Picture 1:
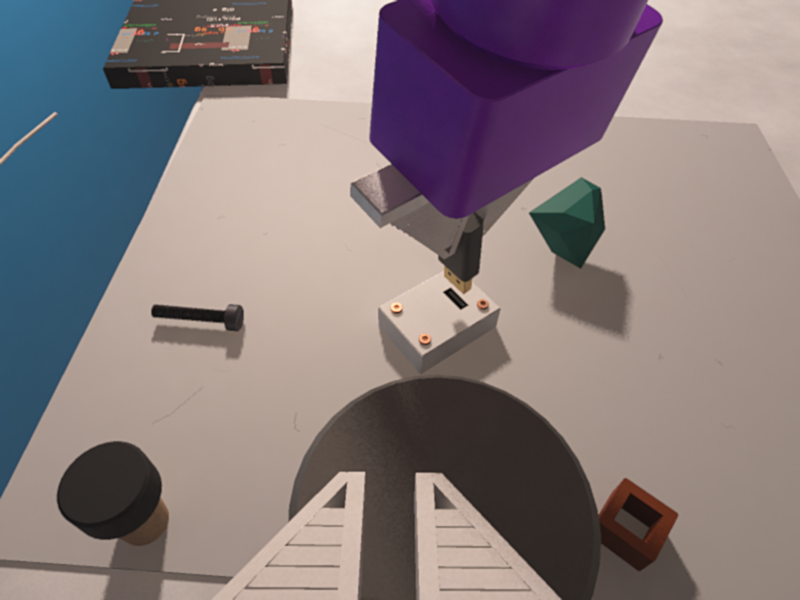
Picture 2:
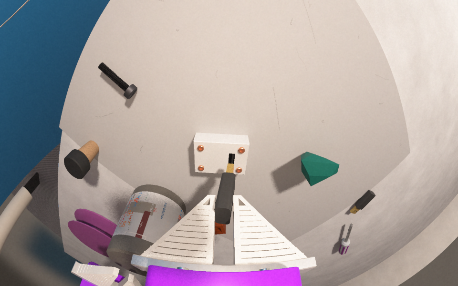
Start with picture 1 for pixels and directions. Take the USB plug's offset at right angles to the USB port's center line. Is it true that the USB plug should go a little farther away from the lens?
Yes
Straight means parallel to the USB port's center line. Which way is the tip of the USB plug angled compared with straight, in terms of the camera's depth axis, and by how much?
Away from the camera, 6°
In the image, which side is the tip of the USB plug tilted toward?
Right
